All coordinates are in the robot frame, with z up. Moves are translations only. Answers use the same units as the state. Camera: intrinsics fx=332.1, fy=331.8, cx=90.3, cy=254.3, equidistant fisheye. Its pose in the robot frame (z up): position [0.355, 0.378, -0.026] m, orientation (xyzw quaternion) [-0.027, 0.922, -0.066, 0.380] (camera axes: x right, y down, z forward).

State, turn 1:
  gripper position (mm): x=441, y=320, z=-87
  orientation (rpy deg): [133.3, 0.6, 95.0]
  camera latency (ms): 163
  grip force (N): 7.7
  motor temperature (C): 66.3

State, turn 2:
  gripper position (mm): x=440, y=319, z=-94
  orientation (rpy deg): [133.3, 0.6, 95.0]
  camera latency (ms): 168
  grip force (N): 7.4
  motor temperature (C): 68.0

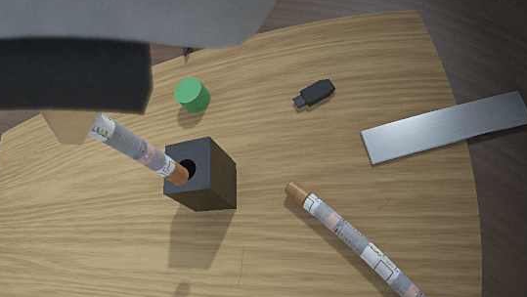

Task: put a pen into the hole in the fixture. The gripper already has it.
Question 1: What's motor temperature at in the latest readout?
68.0 C

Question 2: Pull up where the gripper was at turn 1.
x=441, y=320, z=-87

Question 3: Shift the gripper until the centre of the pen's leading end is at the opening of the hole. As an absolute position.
x=446, y=309, z=-109
